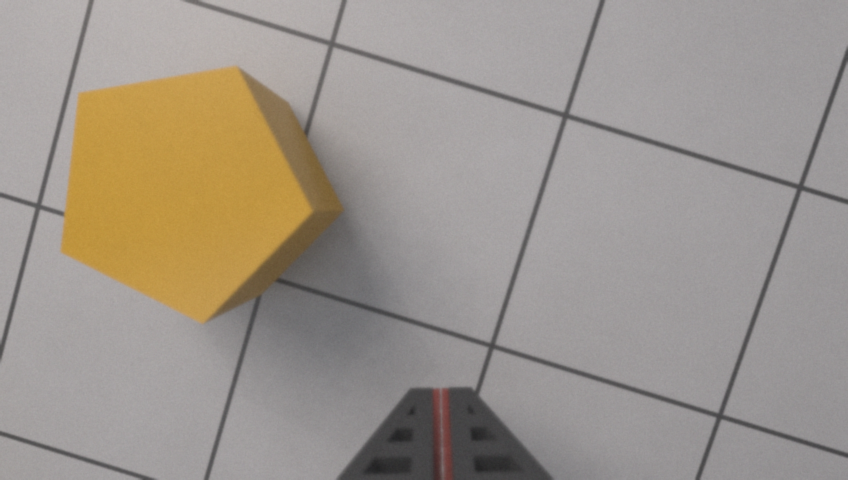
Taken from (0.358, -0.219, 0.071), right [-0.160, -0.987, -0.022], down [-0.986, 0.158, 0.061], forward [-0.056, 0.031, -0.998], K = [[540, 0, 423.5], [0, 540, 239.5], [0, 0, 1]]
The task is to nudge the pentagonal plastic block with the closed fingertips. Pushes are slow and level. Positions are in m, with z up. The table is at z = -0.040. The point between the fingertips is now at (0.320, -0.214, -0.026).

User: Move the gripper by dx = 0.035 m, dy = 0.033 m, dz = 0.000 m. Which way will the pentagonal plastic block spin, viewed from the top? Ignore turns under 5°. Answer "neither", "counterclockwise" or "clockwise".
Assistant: clockwise

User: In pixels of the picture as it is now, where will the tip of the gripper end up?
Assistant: (232, 257)

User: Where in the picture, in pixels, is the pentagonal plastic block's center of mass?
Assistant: (215, 192)
